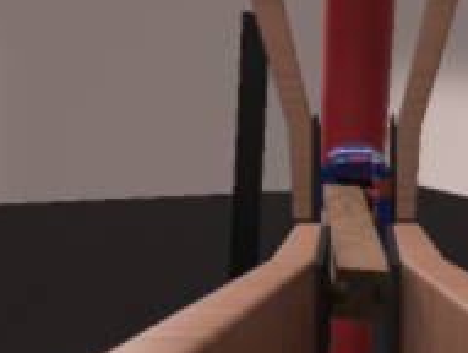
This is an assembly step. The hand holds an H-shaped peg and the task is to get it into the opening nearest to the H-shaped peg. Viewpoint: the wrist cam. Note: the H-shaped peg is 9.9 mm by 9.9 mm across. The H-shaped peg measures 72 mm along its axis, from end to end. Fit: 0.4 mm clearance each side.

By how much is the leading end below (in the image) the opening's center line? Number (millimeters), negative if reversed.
0.2
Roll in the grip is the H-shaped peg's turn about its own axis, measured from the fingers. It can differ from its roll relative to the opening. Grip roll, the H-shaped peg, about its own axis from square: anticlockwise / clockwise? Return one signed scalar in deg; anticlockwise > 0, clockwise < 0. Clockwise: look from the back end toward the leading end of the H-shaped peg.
-6
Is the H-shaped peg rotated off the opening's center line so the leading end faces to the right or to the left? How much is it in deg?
Left, 4°
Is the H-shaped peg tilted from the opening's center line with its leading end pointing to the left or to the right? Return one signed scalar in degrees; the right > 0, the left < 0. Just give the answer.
-4
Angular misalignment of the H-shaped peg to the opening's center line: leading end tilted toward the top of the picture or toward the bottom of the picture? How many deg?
Up, 3°
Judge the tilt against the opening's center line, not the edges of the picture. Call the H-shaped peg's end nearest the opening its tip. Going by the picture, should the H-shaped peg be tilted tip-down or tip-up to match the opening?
tip-down
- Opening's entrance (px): [354, 196]
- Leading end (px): [340, 203]
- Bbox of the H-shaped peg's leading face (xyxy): [321, 184, 359, 222]
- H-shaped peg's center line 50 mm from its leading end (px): [352, 258]
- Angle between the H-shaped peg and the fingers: 5°
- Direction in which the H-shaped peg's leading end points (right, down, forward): [-0.08, -0.24, 0.97]
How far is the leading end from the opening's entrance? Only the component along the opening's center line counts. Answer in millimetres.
Unclear from nearly end-on: about 2 to 25 mm. A side view would settle it.
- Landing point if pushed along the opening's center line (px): [341, 196]
